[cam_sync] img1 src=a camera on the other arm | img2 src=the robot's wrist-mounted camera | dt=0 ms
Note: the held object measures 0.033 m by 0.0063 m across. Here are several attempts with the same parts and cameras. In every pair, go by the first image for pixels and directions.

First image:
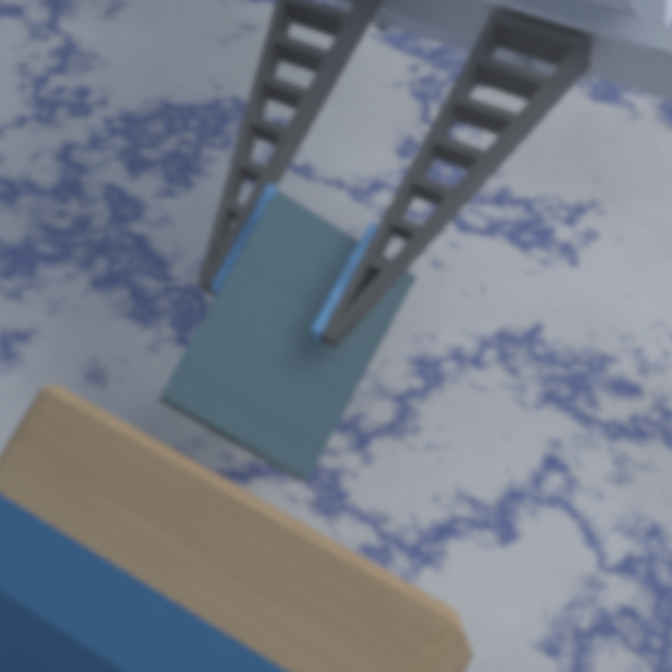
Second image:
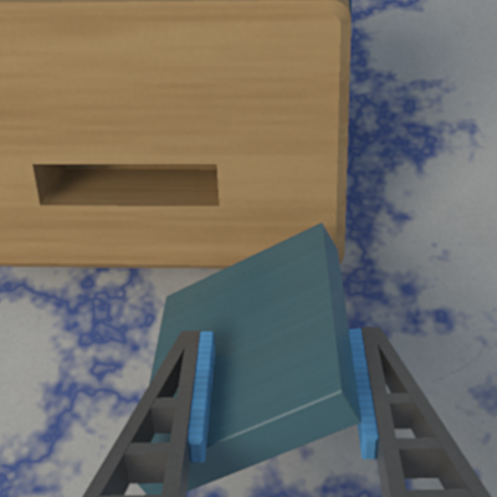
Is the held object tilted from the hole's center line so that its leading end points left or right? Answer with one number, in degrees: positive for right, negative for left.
3
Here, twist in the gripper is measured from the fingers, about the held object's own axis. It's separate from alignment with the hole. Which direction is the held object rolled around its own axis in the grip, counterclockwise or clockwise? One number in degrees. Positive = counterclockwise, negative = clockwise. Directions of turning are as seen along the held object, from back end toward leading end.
27
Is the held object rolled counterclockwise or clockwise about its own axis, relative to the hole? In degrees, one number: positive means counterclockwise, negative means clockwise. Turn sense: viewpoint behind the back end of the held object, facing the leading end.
27
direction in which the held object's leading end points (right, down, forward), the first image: [-0.47, 0.87, -0.11]

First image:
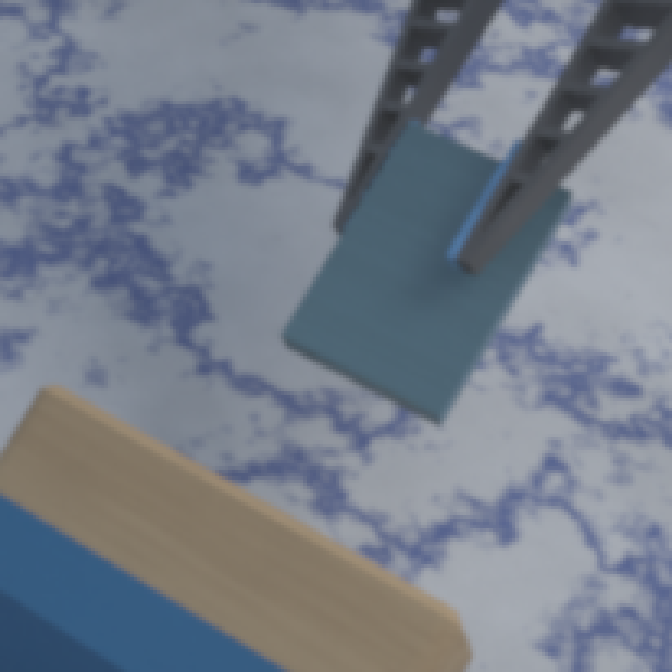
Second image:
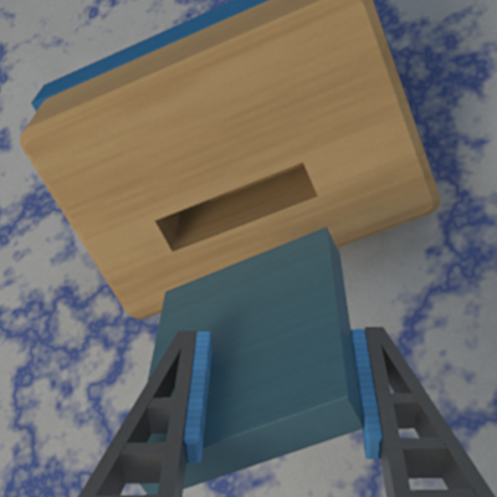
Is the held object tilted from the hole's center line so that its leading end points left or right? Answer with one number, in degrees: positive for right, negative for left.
0
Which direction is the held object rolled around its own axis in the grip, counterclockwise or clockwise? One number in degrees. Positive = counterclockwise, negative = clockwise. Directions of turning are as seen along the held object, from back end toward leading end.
23
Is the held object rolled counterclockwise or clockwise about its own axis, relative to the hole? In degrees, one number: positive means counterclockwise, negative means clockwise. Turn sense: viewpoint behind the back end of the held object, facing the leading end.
2
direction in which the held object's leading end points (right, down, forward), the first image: [-0.52, 0.85, -0.06]

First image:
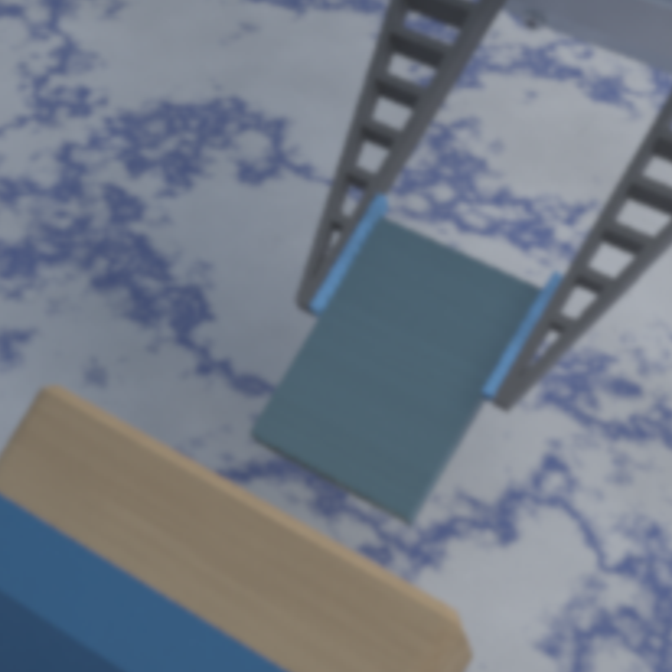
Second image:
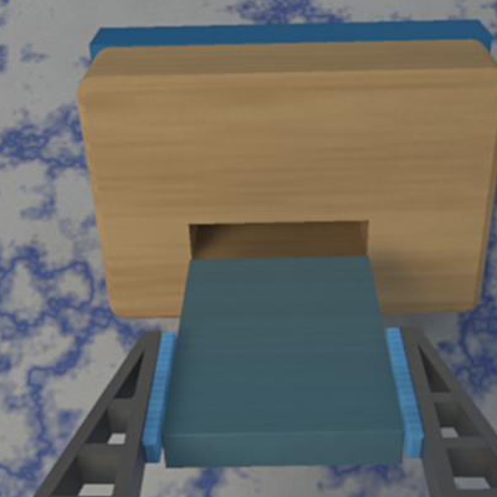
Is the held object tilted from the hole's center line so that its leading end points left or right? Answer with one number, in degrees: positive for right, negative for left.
0
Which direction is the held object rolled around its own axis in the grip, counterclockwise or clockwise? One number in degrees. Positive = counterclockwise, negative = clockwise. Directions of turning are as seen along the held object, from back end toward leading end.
0
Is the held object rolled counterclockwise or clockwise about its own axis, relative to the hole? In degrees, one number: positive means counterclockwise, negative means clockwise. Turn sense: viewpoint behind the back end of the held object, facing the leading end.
0
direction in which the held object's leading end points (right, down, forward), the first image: [-0.52, 0.85, -0.06]
